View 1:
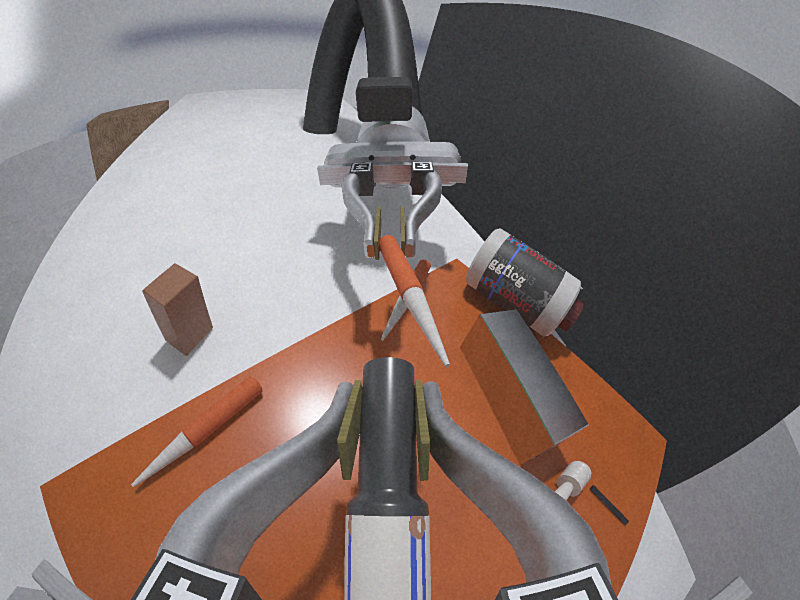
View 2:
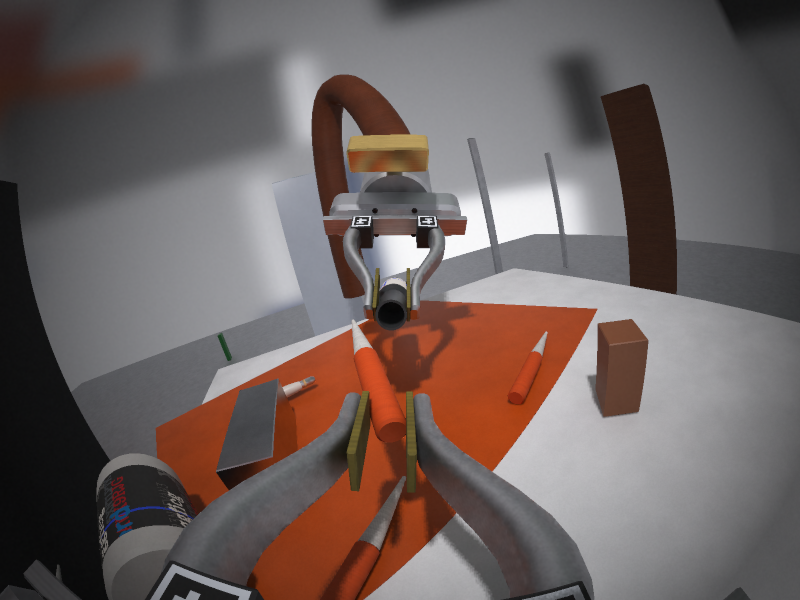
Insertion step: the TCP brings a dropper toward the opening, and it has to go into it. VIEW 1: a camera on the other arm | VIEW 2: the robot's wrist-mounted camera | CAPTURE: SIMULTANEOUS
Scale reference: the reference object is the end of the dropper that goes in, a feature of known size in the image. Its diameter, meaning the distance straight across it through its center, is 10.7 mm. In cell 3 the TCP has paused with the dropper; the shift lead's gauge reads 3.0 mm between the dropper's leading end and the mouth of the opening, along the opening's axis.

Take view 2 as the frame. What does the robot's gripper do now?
Tilt the dropper's tail end 15.7° to the left and 9.6° toward the top of the picture, pivoting on its tip. Move the dropper 23.1 mm to the right and 3.2 mm toward the top of the picture. Then push it straight in.
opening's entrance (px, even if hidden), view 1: (388, 369)
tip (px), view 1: (447, 365)
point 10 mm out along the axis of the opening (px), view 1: (389, 347)
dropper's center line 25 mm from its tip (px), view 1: (426, 323)
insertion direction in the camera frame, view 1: [0.01, 0.78, -0.63]
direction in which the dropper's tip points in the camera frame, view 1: [0.28, 0.63, -0.72]
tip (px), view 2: (353, 321)
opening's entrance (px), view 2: (391, 315)
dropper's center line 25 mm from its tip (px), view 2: (359, 339)
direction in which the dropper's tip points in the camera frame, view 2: [-0.27, -0.33, 0.90]
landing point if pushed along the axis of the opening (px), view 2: (353, 320)
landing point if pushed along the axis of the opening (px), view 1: (448, 372)
